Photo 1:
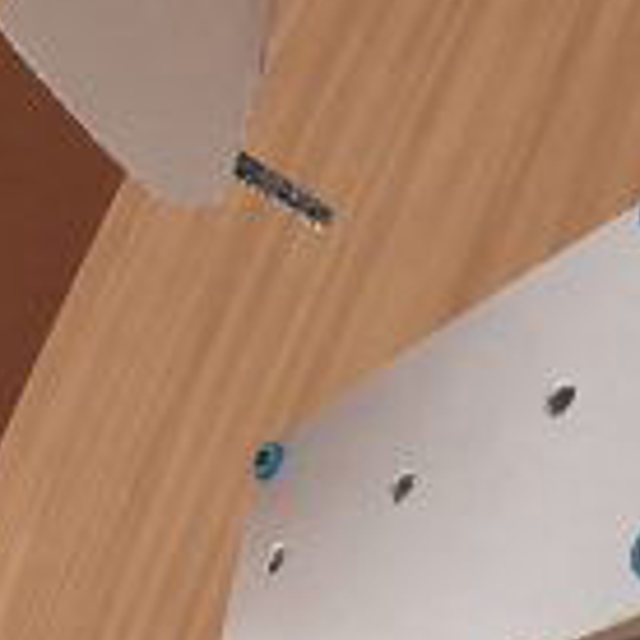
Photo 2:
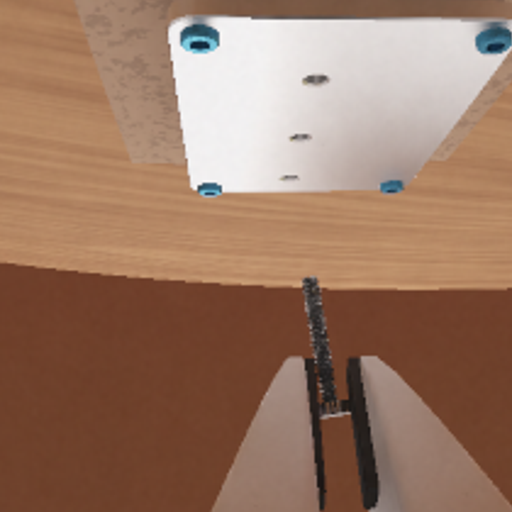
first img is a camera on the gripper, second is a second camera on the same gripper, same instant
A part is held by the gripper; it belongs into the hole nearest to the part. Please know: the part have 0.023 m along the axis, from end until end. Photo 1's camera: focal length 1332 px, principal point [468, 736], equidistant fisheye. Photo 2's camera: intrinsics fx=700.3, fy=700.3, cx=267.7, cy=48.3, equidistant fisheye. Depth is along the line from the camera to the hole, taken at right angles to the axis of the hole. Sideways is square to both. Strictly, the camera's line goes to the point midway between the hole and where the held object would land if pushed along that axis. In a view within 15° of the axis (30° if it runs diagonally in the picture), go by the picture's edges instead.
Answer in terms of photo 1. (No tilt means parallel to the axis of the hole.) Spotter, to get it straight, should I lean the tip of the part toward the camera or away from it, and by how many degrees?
Toward the camera, 8°
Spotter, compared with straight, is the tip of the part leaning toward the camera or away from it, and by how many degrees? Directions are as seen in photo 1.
Away from the camera, 8°
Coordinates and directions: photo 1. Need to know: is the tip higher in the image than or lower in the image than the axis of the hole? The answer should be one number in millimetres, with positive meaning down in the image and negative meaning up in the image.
-2.6
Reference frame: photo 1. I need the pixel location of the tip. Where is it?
[326, 219]
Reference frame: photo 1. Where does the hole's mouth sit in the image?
[559, 398]
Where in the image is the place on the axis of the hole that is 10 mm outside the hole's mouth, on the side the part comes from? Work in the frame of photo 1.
[499, 358]
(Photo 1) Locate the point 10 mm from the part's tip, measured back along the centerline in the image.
[256, 175]
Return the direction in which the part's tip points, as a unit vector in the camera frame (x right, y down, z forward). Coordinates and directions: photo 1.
[0.67, 0.25, 0.70]
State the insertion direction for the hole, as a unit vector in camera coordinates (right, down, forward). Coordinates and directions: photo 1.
[0.73, 0.33, 0.60]
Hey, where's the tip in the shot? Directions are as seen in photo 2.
[309, 278]
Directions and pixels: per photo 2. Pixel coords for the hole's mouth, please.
[316, 80]
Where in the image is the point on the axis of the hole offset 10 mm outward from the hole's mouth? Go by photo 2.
[318, 130]
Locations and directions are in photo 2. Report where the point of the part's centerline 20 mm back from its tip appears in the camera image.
[329, 395]
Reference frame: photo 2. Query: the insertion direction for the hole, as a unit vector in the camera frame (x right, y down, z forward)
[-0.02, -0.88, 0.47]
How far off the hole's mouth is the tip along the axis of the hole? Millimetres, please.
36.9 mm
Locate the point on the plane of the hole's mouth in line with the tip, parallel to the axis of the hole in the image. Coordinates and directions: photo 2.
[300, 78]
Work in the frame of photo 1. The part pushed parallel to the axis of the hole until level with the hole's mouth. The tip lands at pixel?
[565, 377]
